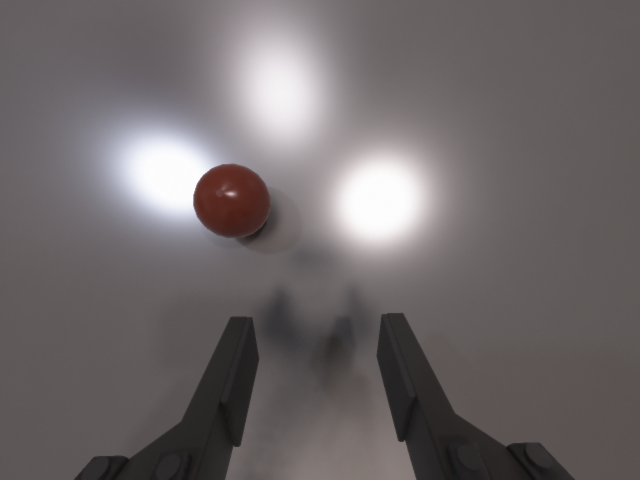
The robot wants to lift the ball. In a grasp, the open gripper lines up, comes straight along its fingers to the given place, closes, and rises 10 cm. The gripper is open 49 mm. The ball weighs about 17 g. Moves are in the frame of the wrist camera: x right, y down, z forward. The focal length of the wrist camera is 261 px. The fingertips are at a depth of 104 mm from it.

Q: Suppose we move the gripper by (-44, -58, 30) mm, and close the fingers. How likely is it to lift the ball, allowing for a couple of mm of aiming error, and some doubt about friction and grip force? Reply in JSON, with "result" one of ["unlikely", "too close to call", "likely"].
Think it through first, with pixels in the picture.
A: Open fingertips: (183, 202) and (279, 201)
Their height above the table: 21 mm
Way in: clear.
The fingers overlap it by 17 mm from their tips.
Width at the pads: 37 mm
Once gripped, the pads press on it about 15° from head-on.
Weight: about 17 g
Center of mass: (233, 201)
The pads can hold that.
Answer: {"result": "likely"}

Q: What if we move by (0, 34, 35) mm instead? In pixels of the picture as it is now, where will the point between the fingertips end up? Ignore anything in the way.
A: (318, 376)
